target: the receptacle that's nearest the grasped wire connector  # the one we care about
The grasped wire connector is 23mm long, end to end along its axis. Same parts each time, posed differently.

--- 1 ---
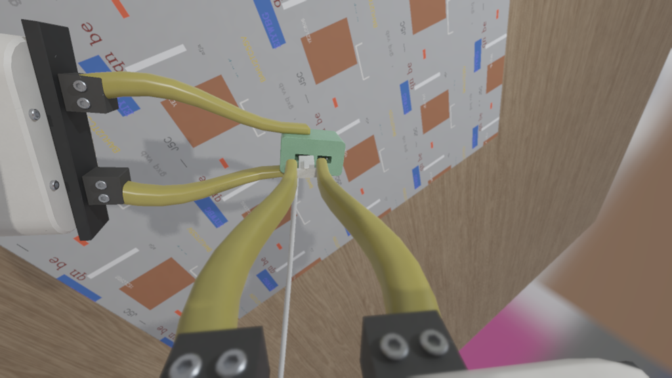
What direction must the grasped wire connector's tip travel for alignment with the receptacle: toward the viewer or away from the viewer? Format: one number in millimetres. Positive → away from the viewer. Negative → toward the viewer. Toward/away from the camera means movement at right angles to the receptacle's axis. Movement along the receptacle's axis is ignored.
-0.6
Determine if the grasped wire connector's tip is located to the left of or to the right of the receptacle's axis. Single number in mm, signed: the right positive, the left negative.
+2.2
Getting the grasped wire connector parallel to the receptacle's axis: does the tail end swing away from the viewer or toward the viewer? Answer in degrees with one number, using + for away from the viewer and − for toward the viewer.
-3
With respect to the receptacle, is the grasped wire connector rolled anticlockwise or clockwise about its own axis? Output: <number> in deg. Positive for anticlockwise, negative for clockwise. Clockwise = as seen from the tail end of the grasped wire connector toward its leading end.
+7
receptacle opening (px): [302, 158]

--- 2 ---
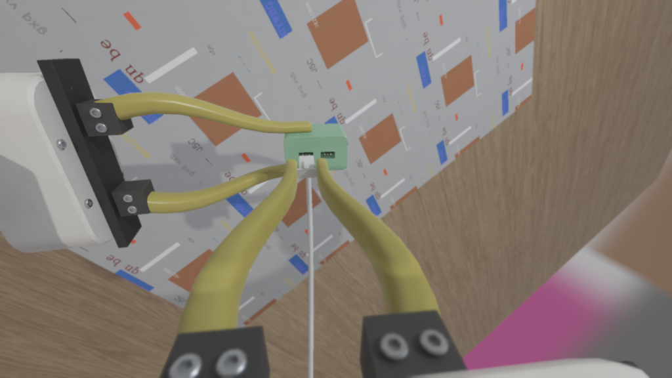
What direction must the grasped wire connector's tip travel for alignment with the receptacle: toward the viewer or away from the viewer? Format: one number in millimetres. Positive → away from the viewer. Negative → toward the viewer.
0.0
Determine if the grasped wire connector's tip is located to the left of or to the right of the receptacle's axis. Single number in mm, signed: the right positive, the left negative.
0.0
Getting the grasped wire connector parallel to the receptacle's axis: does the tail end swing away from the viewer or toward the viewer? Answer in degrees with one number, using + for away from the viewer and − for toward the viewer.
0
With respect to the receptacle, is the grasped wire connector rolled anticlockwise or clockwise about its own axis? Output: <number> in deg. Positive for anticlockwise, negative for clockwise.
0
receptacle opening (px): [306, 155]

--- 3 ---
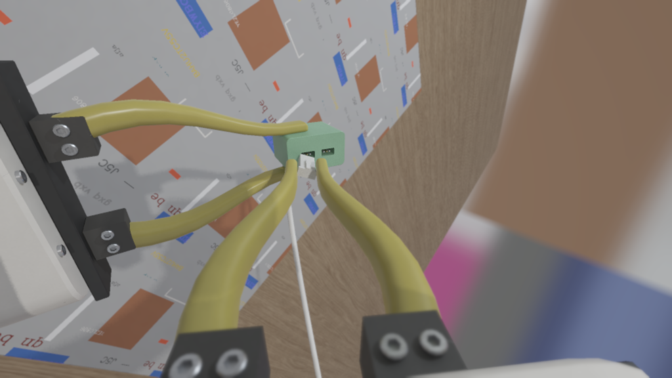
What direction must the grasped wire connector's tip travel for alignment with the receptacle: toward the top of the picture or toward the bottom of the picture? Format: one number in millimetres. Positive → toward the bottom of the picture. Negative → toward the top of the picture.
-0.7
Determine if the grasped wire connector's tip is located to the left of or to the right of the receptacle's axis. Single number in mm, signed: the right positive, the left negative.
-2.8
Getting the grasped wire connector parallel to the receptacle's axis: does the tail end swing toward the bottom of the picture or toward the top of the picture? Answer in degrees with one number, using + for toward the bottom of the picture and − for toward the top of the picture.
0
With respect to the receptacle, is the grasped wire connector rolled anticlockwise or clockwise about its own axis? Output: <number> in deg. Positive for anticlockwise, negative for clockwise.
-18
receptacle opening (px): [308, 155]

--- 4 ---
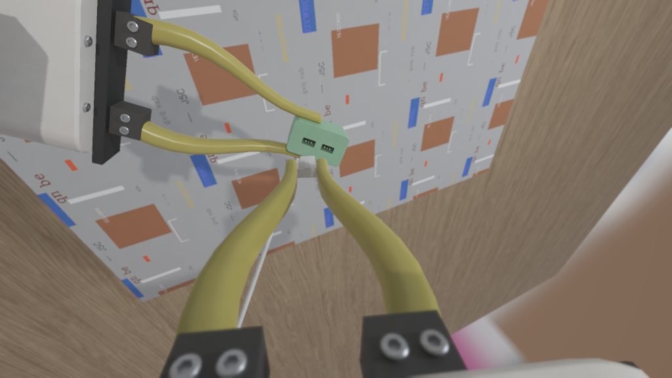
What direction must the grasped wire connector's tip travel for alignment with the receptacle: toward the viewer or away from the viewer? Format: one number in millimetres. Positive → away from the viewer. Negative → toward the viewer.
-3.2
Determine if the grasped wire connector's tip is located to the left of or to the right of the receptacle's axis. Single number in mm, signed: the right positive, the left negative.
-1.4
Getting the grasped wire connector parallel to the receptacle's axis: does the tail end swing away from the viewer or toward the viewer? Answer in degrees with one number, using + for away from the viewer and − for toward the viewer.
+1
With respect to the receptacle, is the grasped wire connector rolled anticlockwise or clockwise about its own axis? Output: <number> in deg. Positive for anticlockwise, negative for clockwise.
+21
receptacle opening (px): [308, 142]

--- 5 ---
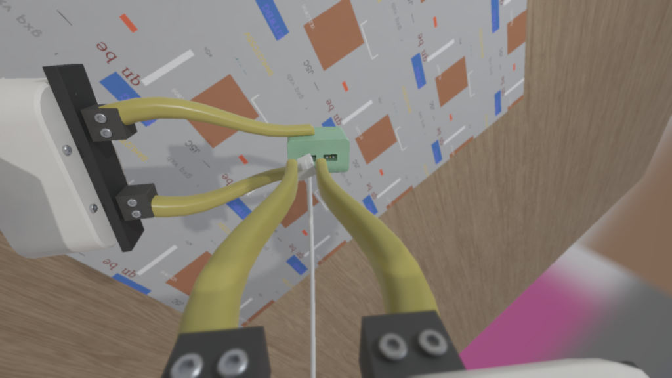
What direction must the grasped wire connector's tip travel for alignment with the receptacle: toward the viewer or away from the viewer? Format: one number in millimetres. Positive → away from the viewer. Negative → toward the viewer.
+2.8
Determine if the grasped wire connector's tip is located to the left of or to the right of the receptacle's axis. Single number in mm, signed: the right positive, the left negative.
-2.8
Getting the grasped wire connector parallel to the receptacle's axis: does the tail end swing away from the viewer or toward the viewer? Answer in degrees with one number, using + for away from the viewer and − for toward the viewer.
0
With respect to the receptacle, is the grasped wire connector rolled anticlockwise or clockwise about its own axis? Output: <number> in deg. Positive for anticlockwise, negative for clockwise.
+23
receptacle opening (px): [309, 158]

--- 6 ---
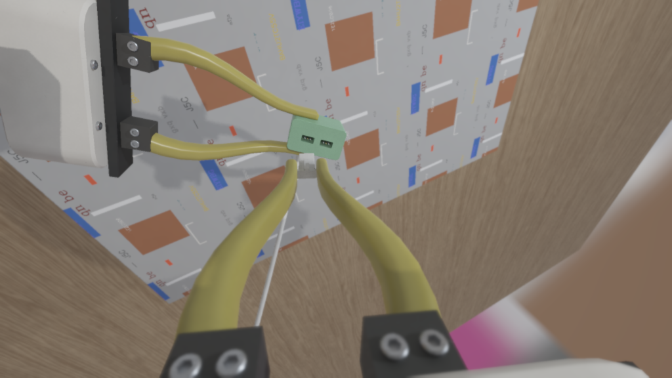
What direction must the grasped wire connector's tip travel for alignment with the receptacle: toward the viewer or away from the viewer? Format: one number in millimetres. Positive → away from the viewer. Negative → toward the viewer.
-0.4
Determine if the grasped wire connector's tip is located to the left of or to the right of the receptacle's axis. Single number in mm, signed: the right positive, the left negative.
-1.3
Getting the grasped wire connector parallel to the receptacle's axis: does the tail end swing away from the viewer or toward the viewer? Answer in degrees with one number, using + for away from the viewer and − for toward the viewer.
-5
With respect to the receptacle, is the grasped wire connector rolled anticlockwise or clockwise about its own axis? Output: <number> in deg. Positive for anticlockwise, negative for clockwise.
+16
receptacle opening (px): [307, 139]
